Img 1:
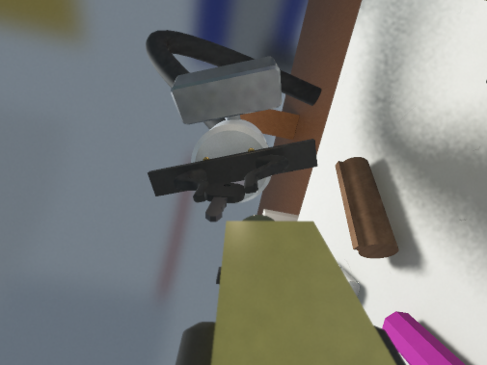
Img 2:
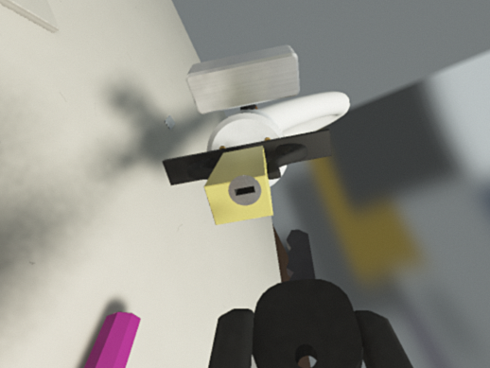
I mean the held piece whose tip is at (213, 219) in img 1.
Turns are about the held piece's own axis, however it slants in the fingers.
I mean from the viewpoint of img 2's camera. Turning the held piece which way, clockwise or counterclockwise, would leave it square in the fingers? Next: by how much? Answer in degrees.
clockwise, 13°
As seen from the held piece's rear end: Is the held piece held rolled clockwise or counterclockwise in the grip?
counterclockwise
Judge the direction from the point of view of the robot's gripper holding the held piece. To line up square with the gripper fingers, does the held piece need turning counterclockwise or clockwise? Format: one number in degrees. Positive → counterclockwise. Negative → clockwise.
-13
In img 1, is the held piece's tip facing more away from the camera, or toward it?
toward
